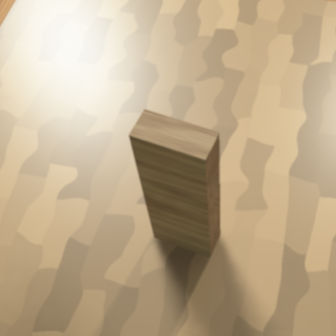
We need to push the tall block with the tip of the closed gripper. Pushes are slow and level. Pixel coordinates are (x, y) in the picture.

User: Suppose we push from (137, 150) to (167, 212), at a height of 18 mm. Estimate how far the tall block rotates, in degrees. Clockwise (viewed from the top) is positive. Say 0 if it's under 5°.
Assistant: -33
